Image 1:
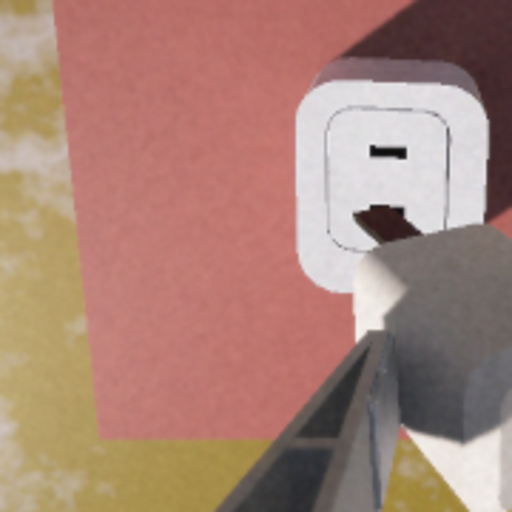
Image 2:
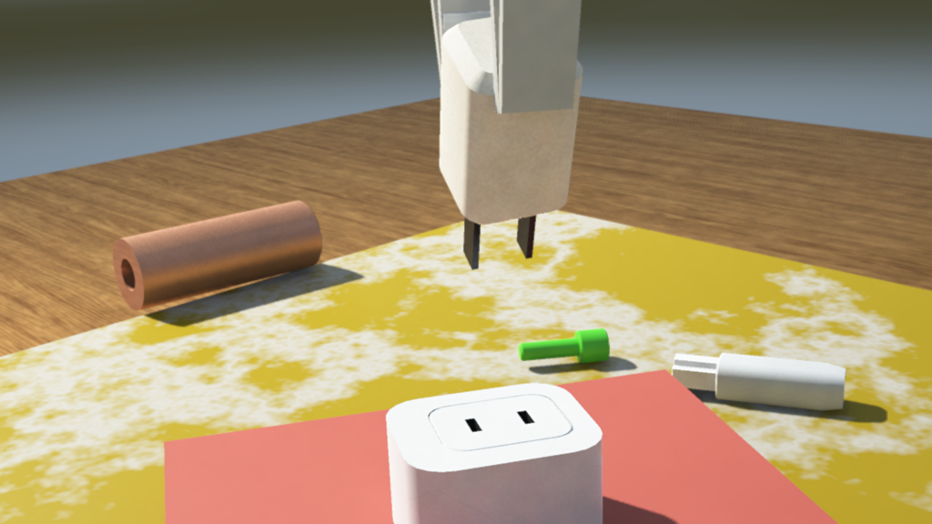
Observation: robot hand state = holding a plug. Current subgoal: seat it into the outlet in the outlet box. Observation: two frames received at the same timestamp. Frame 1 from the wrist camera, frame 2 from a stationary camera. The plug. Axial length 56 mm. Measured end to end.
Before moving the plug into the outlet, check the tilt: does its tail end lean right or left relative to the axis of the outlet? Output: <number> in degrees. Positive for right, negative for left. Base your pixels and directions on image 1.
26
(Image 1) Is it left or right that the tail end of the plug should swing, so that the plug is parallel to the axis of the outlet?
left
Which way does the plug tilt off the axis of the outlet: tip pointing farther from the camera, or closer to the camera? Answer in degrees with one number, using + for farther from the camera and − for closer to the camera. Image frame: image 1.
0
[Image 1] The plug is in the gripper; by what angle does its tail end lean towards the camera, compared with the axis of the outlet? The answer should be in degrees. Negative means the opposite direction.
0
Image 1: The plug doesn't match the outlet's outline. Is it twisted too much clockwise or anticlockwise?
anticlockwise
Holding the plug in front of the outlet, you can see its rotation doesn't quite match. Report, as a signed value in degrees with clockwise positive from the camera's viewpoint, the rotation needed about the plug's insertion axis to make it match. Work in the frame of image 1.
+3 degrees
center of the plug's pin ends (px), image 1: (372, 247)
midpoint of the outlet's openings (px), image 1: (387, 182)
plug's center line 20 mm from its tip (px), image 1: (427, 299)
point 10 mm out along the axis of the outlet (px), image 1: (386, 197)
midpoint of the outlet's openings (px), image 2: (499, 421)
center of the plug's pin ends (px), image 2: (497, 255)
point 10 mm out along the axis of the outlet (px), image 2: (498, 381)
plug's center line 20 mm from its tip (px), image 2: (502, 187)
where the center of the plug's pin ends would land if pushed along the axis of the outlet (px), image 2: (502, 418)
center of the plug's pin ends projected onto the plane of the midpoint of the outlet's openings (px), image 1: (381, 176)
